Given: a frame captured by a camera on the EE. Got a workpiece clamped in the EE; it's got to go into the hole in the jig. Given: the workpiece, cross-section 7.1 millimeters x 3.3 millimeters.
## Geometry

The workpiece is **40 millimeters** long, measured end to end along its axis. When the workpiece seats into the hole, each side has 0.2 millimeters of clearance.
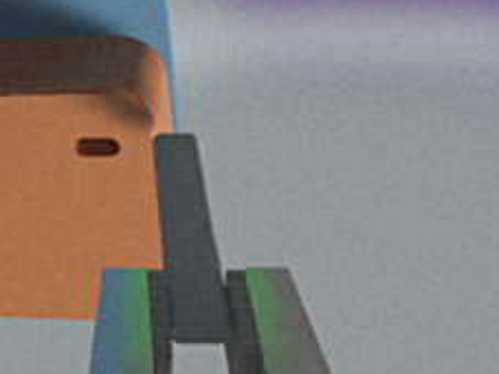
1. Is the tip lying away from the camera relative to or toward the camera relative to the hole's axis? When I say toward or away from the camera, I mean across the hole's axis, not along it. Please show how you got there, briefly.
Tip at (174, 141), hole at (96, 147)
Gap along the axis ≈ 2.1 mm
Pushed straight in, it lands at (176, 133)
Its miss has a component of 30.4 px toward the camera
Scale that way ≈ 5.16 px/mm
Offset = 30.4 / 5.16 = 5.9 mm
So: toward

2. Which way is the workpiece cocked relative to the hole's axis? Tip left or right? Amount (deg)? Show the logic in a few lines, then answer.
Tip at (174, 141)
30 mm back along its center line: (192, 272)
If it were straight, that would be at (153, 283)
The difference has a component of 35.1 px right
At about 8.22 px/mm, that's 35.1 / 8.22 = 4.3 mm
Its back end leans asin(4.3 / 30) = 8° that way, so its tip points left
So: 8 deg left

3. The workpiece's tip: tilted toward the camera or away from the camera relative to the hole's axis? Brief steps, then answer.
Tip at (174, 141)
30 mm back along its center line: (192, 272)
If it were straight, that would be at (153, 283)
The difference has a component of 17.2 px toward the camera
At about 6.02 px/mm, that's 17.2 / 6.02 = 2.9 mm
Its back end leans asin(2.9 / 30) = 6° that way, so its tip points away from the camera
So: away

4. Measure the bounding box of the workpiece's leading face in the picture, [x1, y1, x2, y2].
[151, 132, 198, 150]

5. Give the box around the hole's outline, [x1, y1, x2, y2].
[73, 137, 120, 156]

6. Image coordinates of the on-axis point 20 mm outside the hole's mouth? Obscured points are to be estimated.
(73, 232)

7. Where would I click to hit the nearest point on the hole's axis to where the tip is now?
(94, 155)
